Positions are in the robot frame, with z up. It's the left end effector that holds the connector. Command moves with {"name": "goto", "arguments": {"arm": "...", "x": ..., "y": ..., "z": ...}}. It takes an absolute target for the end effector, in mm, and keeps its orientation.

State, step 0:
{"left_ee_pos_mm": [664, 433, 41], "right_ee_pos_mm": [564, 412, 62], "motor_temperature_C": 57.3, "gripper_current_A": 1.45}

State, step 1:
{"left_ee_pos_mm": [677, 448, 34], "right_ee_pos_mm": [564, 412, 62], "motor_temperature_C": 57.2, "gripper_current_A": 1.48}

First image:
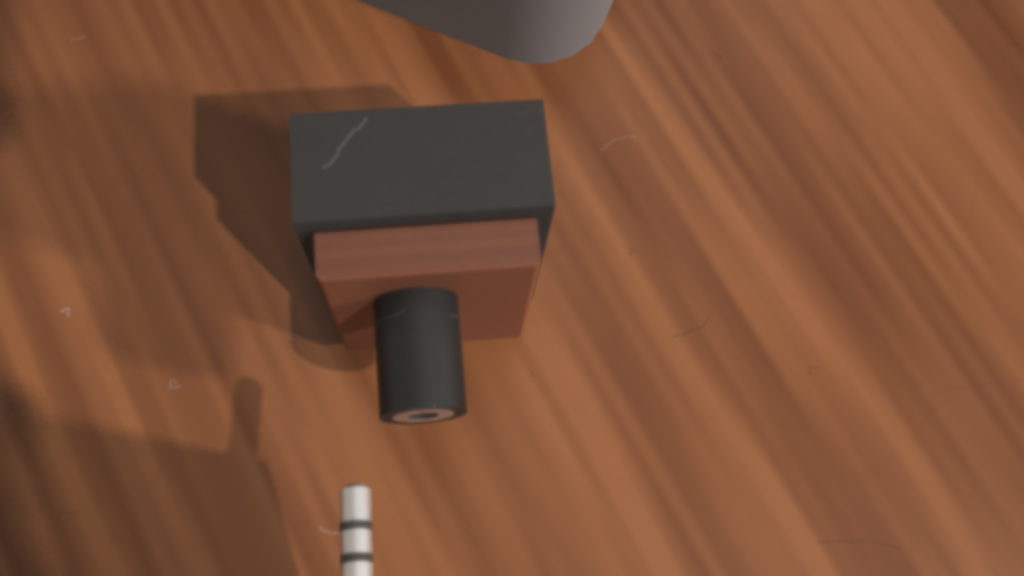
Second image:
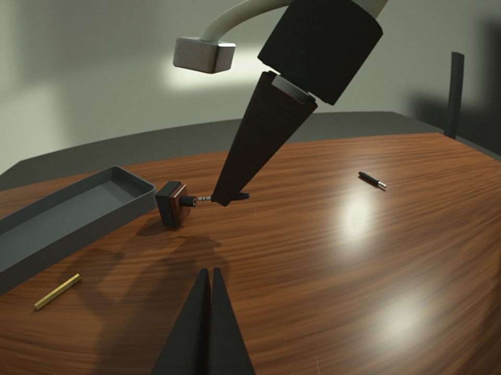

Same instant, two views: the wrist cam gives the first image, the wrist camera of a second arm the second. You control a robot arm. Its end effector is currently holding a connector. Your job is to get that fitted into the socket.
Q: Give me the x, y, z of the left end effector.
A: [677, 448, 34]
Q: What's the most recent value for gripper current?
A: 1.48 A
